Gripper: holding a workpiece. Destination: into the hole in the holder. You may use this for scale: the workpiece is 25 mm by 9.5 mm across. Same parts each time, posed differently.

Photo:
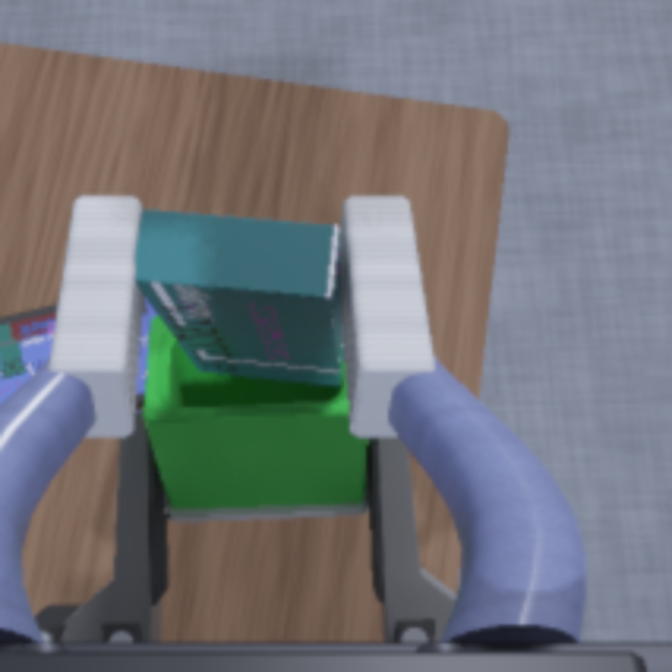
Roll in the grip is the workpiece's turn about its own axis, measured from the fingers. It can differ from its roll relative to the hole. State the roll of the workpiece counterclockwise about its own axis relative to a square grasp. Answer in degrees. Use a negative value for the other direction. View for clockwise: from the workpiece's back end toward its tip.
-7.4
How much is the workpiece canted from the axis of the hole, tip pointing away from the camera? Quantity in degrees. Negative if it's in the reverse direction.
21.1
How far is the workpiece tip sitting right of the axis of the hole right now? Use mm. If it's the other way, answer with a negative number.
3.1
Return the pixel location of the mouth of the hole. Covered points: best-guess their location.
(254, 361)
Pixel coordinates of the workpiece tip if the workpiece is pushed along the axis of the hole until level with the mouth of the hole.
(272, 363)
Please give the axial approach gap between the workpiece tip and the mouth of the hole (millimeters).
3.6 mm

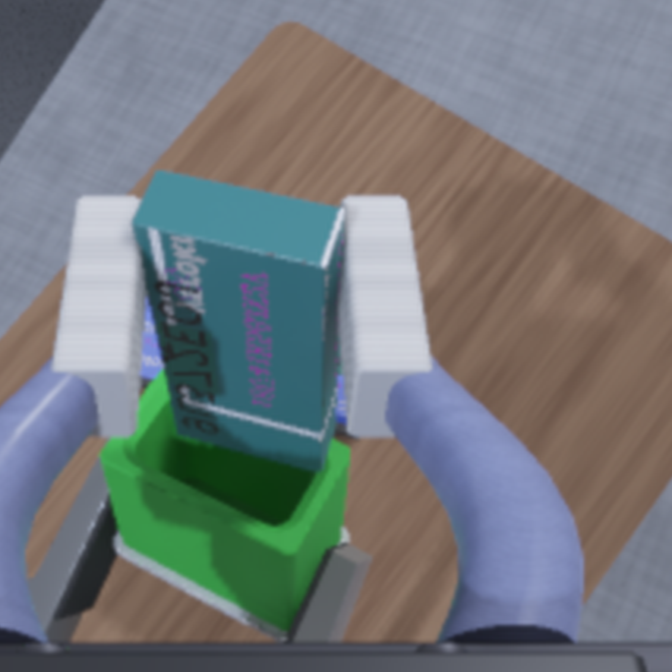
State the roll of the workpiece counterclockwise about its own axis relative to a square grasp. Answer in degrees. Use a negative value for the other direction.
-17.9
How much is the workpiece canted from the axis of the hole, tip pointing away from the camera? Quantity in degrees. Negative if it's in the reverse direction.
2.8
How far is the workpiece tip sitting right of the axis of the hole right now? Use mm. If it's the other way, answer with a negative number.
5.5
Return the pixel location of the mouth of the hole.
(224, 452)
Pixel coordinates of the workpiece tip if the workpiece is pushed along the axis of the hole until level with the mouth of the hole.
(257, 457)
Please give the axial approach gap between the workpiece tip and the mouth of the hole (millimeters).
9.3 mm

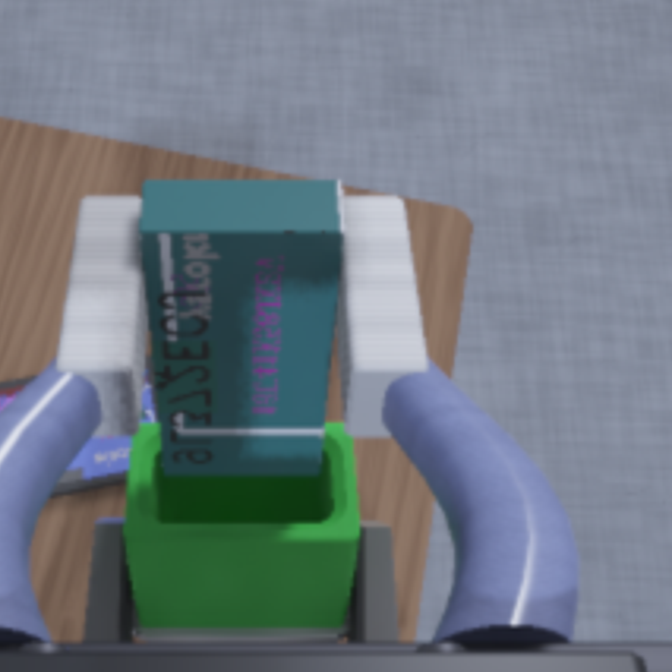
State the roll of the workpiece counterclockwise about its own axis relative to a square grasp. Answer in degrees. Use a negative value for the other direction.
0.0
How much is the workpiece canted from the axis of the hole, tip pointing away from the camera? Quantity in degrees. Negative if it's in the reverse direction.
0.0
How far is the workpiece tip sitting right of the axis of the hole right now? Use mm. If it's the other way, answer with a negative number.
0.0
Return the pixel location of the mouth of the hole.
(241, 477)
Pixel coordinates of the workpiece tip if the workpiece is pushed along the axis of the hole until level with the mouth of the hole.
(241, 477)
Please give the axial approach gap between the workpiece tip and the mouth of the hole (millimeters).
8.3 mm

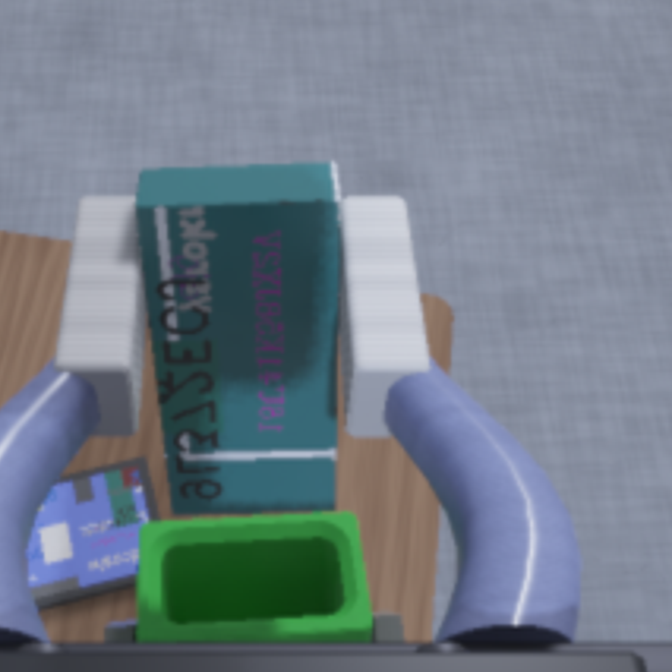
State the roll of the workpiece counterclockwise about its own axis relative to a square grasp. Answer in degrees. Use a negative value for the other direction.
-0.3
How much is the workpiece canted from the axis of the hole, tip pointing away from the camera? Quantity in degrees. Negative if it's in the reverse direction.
-6.9
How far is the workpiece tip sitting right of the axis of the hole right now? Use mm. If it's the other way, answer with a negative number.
0.6
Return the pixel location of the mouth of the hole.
(251, 572)
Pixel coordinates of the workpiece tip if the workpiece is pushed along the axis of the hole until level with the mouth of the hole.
(255, 570)
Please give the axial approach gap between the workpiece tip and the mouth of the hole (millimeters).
22.3 mm

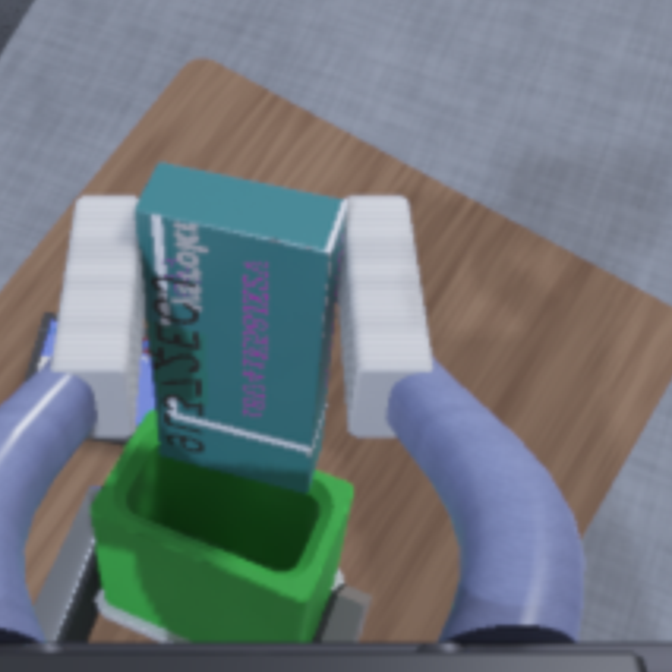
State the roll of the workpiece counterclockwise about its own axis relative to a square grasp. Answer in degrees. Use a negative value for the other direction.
-16.9
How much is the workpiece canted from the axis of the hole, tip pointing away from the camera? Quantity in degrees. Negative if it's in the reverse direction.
-0.7
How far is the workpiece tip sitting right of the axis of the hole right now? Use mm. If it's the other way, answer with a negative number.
2.7
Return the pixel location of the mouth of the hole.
(223, 498)
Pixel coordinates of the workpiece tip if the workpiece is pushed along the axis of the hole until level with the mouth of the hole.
(240, 471)
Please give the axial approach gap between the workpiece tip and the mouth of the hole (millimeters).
6.6 mm
